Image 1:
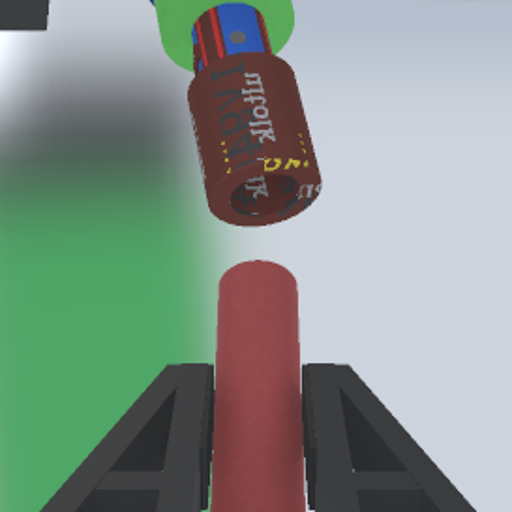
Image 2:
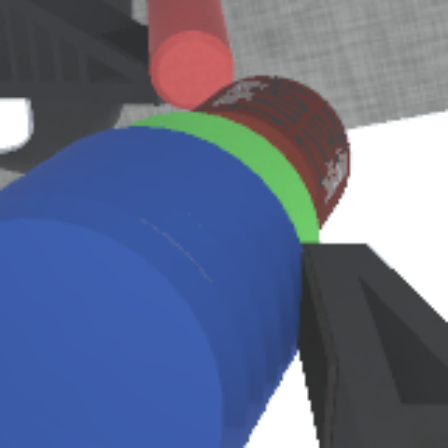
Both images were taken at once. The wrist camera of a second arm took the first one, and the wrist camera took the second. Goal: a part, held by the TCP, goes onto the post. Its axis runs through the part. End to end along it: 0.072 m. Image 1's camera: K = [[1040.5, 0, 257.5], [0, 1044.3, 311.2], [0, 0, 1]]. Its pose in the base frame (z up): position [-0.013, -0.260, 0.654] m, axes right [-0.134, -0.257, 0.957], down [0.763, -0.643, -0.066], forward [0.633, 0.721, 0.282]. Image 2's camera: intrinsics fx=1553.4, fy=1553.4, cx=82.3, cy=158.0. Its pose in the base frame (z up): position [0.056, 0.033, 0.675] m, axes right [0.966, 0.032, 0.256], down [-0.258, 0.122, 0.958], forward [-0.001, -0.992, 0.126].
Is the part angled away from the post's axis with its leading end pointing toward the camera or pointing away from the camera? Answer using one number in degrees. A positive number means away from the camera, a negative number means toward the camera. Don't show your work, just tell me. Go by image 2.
12

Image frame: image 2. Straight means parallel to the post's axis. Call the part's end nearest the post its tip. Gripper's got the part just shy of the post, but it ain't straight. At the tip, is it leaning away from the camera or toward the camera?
Away

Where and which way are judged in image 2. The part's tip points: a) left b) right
b

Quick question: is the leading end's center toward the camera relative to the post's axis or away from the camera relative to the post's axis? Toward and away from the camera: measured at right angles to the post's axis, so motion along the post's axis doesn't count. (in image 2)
Away
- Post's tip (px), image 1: (258, 283)
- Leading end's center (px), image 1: (265, 195)
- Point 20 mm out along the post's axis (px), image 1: (258, 186)
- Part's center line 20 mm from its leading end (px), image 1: (242, 94)
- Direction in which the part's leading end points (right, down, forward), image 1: [0.18, 0.87, -0.45]
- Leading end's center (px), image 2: (268, 156)
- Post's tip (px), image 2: (192, 73)
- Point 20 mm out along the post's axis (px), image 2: (200, 132)
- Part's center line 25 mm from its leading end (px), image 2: (214, 214)
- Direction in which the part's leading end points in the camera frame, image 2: [0.31, -0.22, 0.92]
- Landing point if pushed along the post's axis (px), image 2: (249, 76)
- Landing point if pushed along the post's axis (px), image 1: (266, 319)
